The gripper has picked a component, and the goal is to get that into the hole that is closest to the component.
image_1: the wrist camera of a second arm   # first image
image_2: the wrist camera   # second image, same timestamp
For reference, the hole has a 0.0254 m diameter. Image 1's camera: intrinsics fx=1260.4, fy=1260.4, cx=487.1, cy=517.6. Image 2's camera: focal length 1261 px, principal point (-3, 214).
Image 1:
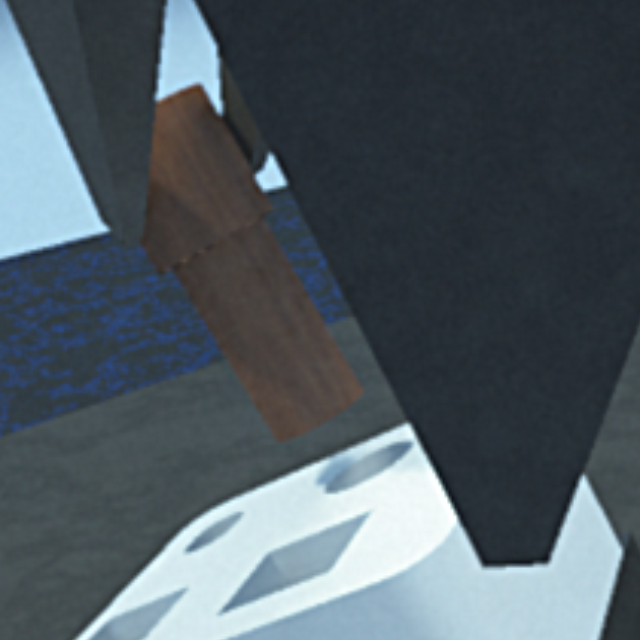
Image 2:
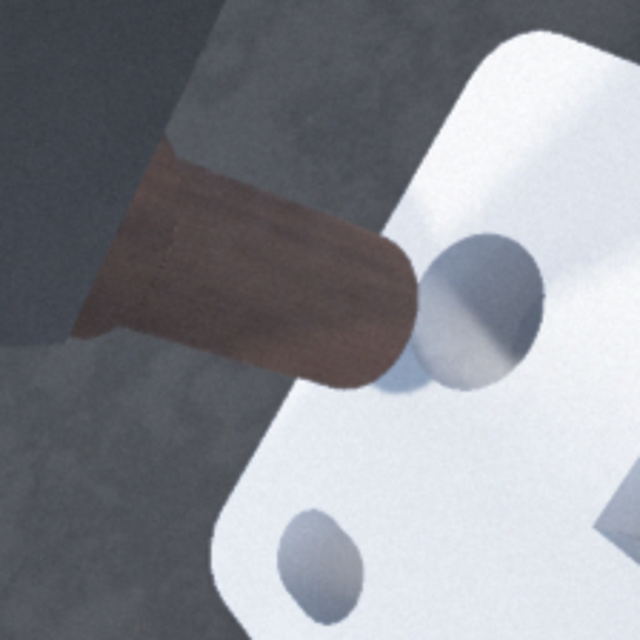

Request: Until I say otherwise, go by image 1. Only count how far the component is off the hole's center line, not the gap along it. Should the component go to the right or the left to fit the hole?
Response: It should go to the right.

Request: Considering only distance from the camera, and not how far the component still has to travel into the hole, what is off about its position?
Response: It is too far from the camera

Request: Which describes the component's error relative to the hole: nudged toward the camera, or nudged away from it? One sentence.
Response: It's nudged away from the camera.

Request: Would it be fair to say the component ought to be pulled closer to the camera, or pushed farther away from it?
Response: pulled
